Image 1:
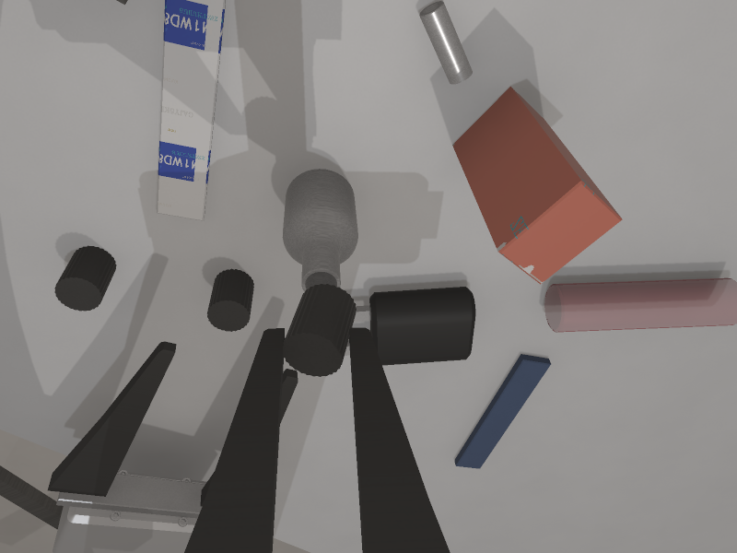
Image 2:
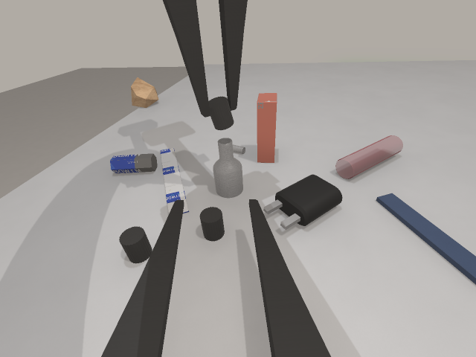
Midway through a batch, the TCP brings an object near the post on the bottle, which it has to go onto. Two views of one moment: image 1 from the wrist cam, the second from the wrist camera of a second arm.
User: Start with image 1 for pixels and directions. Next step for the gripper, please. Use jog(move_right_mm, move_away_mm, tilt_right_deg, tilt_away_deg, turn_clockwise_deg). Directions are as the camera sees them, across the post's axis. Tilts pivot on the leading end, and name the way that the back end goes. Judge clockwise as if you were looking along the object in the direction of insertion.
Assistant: jog(-2.3, 2.9, 14, -1, 0)
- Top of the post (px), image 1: (321, 284)
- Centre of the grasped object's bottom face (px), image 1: (328, 305)
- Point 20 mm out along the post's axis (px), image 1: (321, 324)
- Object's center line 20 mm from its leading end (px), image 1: (313, 350)
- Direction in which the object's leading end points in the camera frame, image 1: [0.17, -0.62, 0.77]
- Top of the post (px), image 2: (224, 140)
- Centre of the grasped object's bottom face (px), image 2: (224, 124)
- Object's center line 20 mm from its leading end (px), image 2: (217, 104)
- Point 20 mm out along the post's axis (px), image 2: (222, 120)
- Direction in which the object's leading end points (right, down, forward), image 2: [0.24, 0.69, 0.68]
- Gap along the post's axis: 14.6 mm
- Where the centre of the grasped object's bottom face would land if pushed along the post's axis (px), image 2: (225, 139)
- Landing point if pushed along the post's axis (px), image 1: (327, 277)
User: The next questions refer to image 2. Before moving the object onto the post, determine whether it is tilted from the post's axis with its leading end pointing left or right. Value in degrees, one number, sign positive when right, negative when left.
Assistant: 12
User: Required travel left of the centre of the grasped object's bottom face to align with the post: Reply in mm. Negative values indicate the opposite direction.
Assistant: 0.8
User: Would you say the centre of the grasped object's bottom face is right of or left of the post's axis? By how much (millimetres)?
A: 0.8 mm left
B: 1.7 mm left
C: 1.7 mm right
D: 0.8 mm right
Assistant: D
